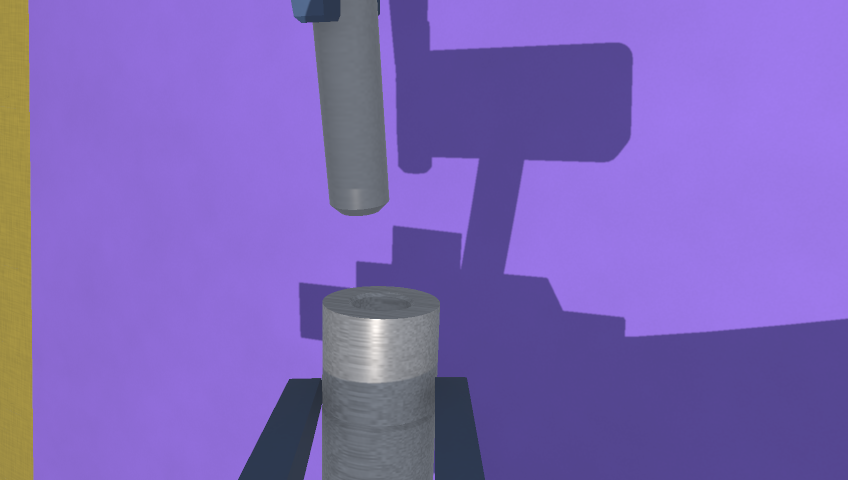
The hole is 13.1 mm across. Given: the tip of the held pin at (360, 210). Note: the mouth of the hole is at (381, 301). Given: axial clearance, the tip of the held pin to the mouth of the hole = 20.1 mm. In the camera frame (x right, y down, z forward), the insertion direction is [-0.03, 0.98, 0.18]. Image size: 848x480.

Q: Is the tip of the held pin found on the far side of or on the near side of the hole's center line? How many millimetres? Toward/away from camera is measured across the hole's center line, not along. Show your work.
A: Leading end at (360, 210), hole at (381, 301)
Gap along the axis ≈ 20.1 mm
Pushed straight in, it lands at (358, 299)
Its miss has a component of 1.0 px to the far side
Scale that way ≈ 1.27 px/mm
Offset = 1.0 / 1.27 = 0.8 mm
So: 0.8 mm to the far side
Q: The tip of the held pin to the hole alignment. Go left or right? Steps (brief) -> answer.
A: Leading end at (360, 210), hole at (381, 301)
Gap along the axis ≈ 20.1 mm
Pushed straight in, it lands at (358, 299)
Its miss has a component of 22.8 px left
Scale that way ≈ 4.53 px/mm
Offset = 22.8 / 4.53 = 5.0 mm
So: Right
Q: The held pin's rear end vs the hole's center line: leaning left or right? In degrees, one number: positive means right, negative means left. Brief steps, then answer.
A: Leading end at (360, 210)
30 mm back along its center line: (349, 66)
If it were straight, that would be at (362, 66)
The difference has a component of 12.8 px left
At about 4.94 px/mm, that's 12.8 / 4.94 = 2.6 mm
Its rear end leans asin(2.6 / 30) = 5° that way, so its leading end points right
So: -5
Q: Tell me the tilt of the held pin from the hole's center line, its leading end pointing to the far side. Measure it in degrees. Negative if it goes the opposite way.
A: 8
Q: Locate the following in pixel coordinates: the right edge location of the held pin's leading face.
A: (380, 208)
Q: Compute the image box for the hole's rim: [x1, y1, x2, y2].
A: [351, 293, 411, 309]
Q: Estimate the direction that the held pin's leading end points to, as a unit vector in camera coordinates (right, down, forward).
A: [0.04, 0.94, 0.33]
